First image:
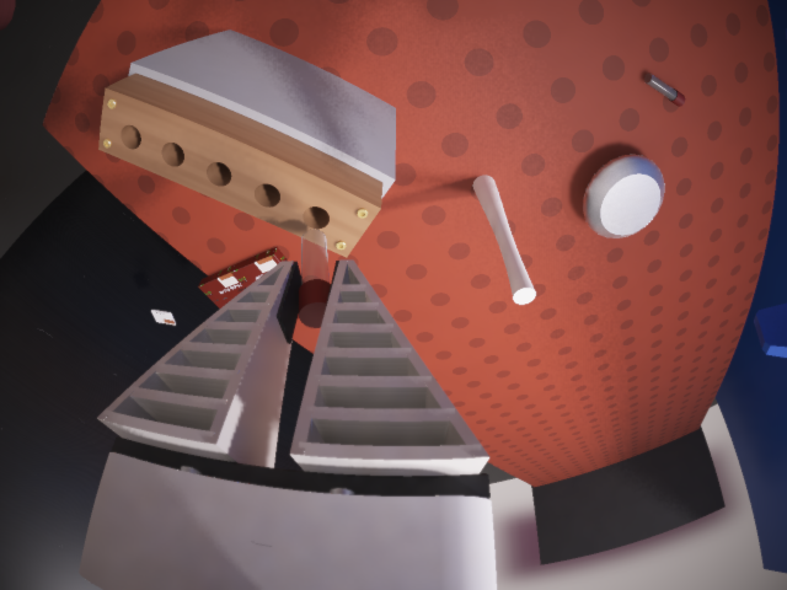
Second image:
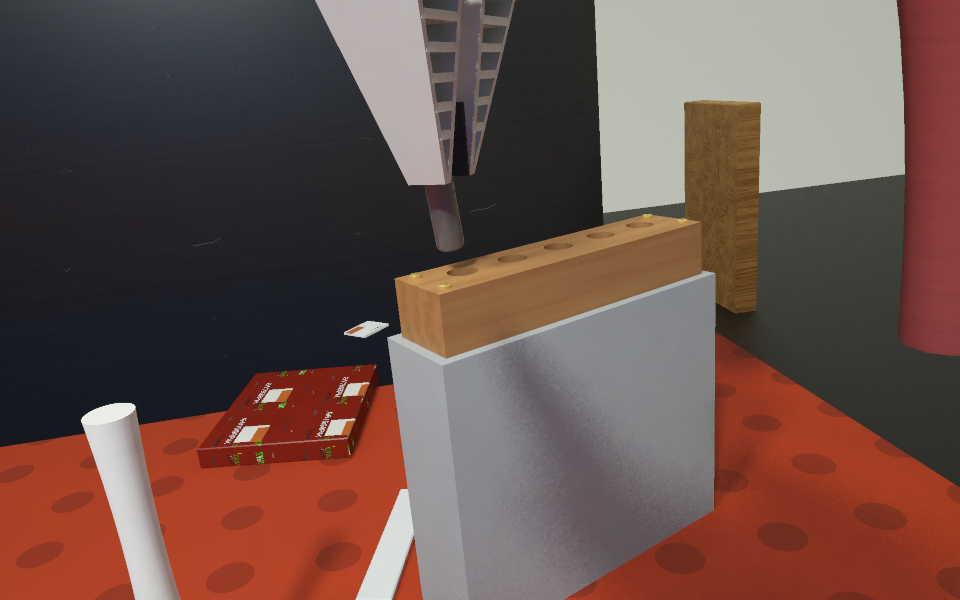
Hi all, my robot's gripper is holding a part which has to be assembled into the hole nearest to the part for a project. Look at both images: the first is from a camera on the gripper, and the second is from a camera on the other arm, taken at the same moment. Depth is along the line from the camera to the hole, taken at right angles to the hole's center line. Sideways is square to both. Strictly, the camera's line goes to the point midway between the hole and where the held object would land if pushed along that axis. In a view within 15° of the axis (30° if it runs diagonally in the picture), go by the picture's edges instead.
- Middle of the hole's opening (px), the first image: (316, 218)
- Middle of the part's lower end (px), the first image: (313, 238)
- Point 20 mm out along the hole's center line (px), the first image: (307, 248)
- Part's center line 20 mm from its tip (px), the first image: (315, 270)
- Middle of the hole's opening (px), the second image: (462, 271)
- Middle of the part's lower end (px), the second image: (450, 246)
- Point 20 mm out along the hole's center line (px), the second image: (456, 216)
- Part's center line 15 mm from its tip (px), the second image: (443, 207)
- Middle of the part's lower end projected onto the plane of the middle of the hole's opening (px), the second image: (453, 271)
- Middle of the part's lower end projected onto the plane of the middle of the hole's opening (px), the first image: (317, 224)
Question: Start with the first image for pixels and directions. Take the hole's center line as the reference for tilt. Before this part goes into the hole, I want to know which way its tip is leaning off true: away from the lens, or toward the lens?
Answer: Away from the lens
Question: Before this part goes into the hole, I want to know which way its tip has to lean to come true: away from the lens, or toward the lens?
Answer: Toward the lens
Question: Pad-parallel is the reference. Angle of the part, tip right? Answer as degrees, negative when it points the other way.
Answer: -12
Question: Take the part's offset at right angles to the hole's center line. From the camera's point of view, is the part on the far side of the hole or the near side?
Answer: The far side
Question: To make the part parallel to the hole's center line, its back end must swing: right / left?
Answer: Left
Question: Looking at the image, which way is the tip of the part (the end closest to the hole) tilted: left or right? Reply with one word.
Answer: left
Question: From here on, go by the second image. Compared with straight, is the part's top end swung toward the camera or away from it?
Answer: The top end is swung toward the camera.
